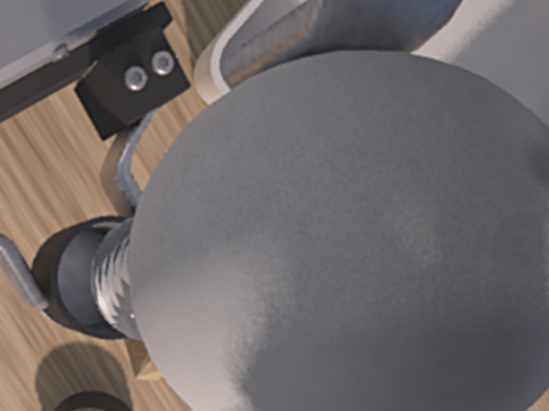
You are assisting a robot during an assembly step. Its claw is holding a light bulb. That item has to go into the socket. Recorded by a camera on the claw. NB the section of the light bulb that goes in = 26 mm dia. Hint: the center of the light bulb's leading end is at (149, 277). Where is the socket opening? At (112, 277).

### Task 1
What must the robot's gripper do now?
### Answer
It's lined up and straight, so slide it straight in.
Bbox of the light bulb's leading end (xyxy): [93, 219, 202, 335]
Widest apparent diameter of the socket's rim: 110 px
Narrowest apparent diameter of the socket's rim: 105 px
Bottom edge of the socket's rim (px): (112, 332)
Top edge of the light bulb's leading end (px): (148, 219)
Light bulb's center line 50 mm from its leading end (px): (304, 266)
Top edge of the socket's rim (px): (111, 222)
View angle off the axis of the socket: 18°
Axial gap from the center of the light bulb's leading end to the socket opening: 24.4 mm
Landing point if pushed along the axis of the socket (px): (111, 277)
